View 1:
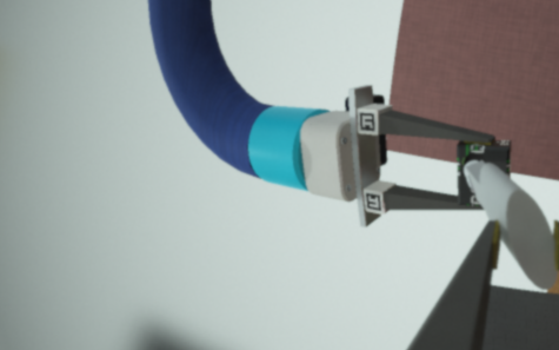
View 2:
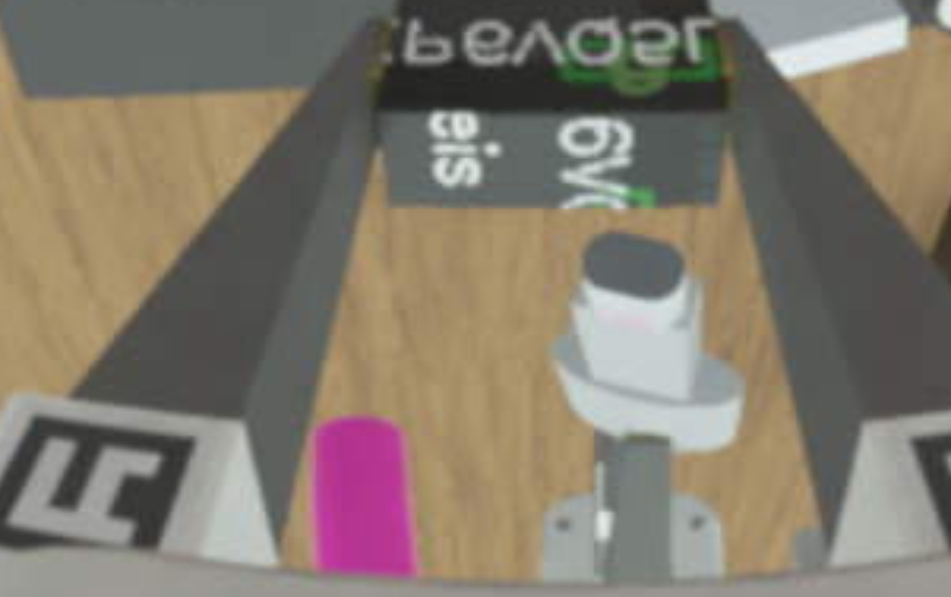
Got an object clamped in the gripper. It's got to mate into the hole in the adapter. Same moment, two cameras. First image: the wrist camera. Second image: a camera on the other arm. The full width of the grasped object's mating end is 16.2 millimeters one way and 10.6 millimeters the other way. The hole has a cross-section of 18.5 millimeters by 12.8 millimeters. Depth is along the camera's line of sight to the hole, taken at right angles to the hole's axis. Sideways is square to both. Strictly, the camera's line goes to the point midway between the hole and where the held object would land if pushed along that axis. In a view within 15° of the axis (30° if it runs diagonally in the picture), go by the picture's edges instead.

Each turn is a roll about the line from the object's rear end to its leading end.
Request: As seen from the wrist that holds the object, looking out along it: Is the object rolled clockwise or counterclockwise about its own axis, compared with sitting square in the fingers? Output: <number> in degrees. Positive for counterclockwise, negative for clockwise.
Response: 18

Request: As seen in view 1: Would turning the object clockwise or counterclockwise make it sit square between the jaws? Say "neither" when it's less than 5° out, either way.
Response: clockwise

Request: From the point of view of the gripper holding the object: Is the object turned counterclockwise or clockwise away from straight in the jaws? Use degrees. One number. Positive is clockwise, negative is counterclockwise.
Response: -18
